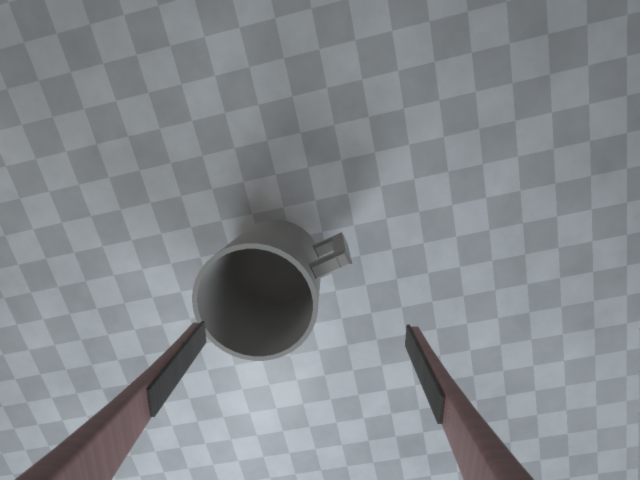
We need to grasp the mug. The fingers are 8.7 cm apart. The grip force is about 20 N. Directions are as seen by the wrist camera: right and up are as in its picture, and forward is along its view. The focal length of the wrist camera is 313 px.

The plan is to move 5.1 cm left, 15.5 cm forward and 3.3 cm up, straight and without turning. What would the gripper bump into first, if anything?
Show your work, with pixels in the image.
Path of the gripper's tip: [304, 333] to [257, 248]
Height above the table: 16.1 cm to 0.4 cm
After 7.5 cm, a finger hits the mug at [205, 271].
Answer: The mug

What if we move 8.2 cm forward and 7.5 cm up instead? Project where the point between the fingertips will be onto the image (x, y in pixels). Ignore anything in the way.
[310, 191]

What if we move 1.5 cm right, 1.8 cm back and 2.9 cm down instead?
[341, 423]
